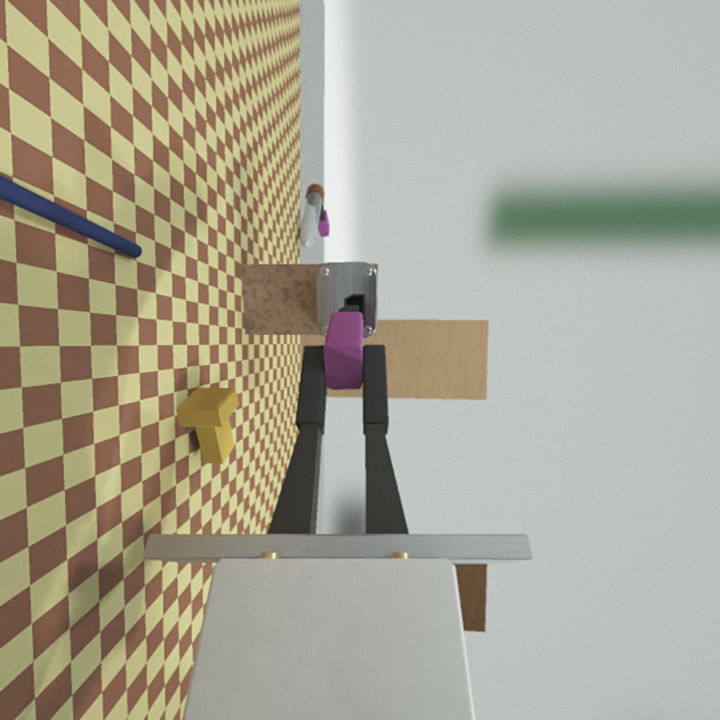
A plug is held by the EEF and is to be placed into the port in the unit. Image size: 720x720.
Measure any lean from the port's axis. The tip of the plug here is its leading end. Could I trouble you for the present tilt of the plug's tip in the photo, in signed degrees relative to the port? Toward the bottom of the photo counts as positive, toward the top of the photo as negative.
-18°

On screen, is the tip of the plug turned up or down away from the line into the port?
up

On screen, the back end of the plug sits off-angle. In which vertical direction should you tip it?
Up

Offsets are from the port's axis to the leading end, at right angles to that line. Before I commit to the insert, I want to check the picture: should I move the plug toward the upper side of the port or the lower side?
Move it toward the upper side in the picture.

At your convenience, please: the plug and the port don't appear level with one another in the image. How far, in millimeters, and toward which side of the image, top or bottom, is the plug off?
Toward the bottom, 3 mm

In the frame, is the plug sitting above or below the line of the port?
Below

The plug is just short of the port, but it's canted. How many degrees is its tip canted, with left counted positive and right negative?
+3°

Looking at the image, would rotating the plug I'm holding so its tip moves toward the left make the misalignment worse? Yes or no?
Yes
